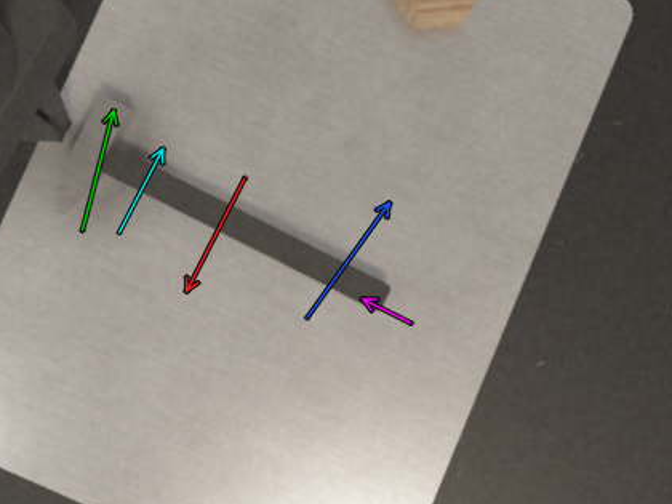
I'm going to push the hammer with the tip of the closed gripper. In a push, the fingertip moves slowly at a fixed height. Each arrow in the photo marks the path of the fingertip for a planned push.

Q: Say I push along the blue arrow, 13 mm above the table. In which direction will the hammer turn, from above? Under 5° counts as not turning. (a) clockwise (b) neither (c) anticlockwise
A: c
